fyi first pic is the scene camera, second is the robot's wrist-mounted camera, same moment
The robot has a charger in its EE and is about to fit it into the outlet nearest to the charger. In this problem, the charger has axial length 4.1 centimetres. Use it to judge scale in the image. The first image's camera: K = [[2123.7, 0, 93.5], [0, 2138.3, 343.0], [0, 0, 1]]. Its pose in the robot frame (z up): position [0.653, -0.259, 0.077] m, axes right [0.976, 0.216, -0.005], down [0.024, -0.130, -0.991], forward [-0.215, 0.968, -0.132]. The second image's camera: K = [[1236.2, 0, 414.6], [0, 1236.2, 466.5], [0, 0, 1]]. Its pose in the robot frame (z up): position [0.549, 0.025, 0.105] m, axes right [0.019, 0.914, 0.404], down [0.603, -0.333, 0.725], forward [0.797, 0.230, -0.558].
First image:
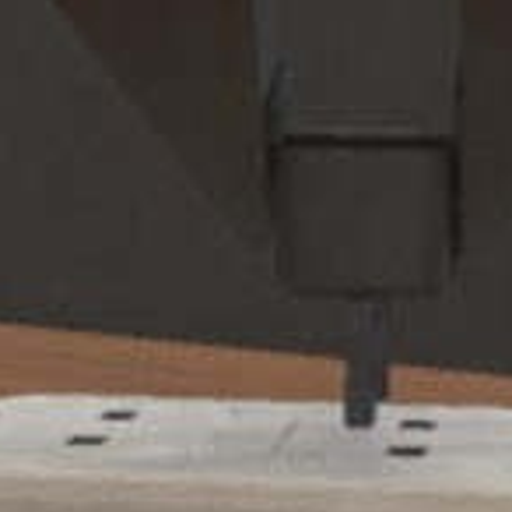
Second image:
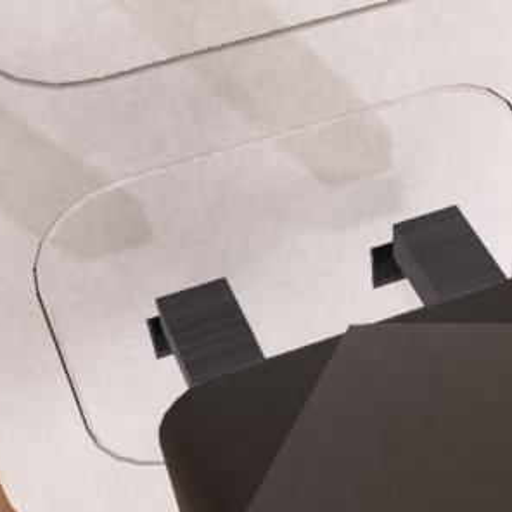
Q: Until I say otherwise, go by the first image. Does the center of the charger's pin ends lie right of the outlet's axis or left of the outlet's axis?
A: left
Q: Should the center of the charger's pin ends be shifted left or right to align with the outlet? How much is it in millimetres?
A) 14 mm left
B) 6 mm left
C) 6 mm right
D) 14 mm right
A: C
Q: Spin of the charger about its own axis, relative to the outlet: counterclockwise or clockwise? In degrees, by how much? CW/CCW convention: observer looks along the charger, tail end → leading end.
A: 0.0°
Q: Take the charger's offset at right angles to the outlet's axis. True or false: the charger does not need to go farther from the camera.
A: True
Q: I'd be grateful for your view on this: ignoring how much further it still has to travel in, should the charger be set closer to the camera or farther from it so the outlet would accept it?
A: closer
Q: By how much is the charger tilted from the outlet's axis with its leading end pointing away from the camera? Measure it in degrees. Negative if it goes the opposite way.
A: 0.0
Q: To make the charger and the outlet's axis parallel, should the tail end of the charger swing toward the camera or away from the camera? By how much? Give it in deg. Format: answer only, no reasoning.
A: 0.0°
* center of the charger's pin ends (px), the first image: (367, 413)
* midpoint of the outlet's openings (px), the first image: (412, 437)
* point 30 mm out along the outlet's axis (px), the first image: (415, 229)
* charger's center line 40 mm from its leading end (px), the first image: (371, 135)
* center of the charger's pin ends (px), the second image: (310, 263)
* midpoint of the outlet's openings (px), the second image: (302, 291)
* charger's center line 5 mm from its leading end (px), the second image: (330, 299)
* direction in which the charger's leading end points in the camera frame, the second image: [-0.40, -0.72, 0.56]
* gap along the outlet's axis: 3 mm
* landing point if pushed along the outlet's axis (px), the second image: (296, 239)
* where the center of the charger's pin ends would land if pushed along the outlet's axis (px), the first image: (367, 436)
